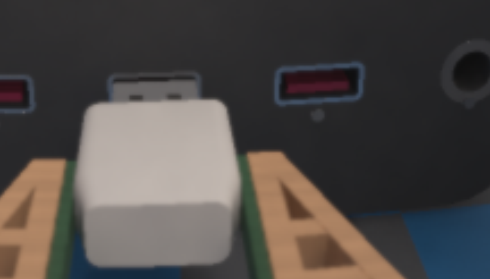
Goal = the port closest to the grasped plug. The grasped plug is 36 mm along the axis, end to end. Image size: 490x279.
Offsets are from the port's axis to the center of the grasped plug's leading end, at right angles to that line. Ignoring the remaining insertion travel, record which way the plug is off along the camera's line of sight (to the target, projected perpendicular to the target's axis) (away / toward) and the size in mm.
Toward, 1.0 mm

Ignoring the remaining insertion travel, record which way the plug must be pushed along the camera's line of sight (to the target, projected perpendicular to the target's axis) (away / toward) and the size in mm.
Away, 1.0 mm

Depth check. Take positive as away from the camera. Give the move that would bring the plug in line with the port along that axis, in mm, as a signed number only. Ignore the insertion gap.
+1.0
